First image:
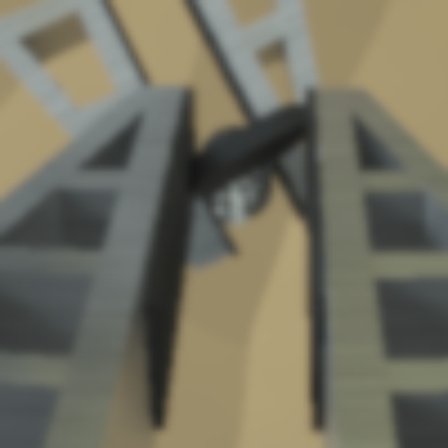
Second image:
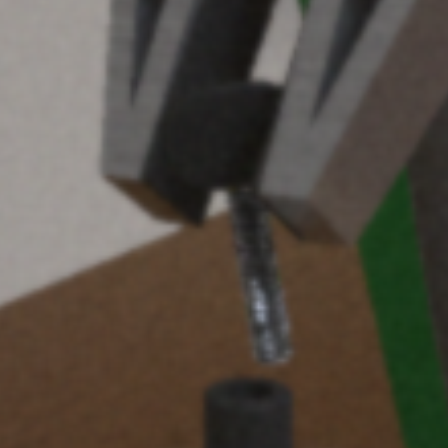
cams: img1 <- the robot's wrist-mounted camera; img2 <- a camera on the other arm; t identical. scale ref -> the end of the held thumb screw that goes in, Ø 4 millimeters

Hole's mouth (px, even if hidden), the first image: [235, 163]
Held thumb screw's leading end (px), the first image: [234, 209]
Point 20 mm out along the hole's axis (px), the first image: [229, 142]
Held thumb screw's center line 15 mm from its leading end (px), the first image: [242, 173]
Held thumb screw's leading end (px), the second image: [273, 357]
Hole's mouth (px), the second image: [247, 390]
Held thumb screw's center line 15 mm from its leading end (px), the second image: [249, 217]
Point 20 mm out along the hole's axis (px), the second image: [246, 188]
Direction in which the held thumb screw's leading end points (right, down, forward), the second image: [0.15, 0.94, 0.31]
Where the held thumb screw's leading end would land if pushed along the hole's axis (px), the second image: [273, 374]
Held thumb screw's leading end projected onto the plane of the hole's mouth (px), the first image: [235, 210]
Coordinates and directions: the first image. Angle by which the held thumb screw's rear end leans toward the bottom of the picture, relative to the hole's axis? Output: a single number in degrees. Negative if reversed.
-10
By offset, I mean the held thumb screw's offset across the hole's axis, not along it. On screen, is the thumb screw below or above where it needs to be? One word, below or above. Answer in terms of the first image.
below
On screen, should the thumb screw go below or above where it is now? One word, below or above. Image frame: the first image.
above
